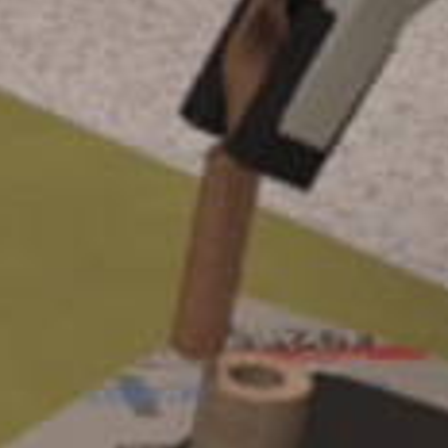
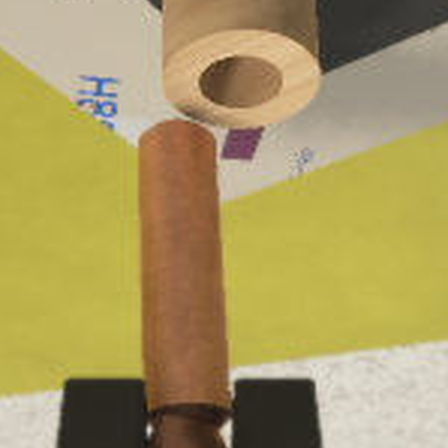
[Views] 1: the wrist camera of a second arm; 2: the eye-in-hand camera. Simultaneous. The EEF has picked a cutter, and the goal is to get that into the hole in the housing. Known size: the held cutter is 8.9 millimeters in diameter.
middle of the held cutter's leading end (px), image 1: (196, 351)
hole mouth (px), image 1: (257, 376)
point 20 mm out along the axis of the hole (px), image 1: (280, 258)
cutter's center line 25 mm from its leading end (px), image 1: (225, 206)
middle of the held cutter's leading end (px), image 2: (176, 137)
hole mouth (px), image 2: (240, 82)
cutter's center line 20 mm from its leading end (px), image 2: (182, 297)
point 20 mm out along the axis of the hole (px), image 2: (245, 248)
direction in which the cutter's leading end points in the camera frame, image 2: [-0.04, -0.91, 0.41]
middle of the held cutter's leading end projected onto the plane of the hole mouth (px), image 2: (176, 124)
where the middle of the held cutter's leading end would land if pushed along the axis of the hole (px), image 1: (194, 361)

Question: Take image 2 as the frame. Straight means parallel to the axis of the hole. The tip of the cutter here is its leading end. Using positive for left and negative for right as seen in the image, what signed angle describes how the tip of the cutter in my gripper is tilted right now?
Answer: 2°

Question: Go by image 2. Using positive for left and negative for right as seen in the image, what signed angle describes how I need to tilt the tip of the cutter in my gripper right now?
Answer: -2°

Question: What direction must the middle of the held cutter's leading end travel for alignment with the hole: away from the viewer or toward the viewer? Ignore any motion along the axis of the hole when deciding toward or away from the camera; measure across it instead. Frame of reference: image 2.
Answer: toward

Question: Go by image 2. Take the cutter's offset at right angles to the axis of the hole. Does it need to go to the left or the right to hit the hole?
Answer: right

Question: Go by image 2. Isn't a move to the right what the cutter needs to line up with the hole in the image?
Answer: Yes
